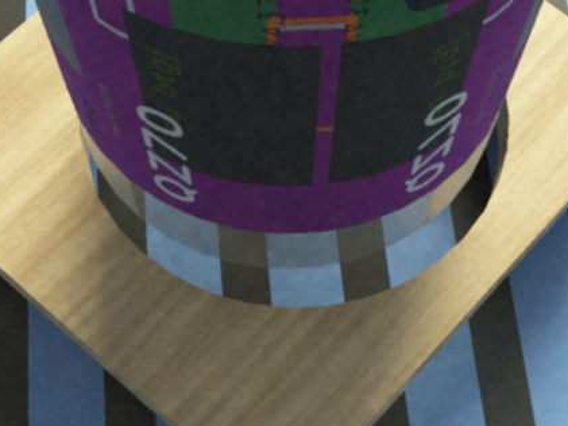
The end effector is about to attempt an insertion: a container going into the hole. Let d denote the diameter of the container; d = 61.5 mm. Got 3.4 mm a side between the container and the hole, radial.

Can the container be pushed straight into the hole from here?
Yes. It's lined up and straight, so push it straight in.
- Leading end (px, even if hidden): (286, 87)
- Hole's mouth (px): (294, 109)
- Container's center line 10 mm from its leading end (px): (287, 41)
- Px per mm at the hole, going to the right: 6.3
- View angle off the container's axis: 37°
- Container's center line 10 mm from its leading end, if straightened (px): (287, 41)
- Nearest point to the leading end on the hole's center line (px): (295, 77)
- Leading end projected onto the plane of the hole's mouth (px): (286, 119)
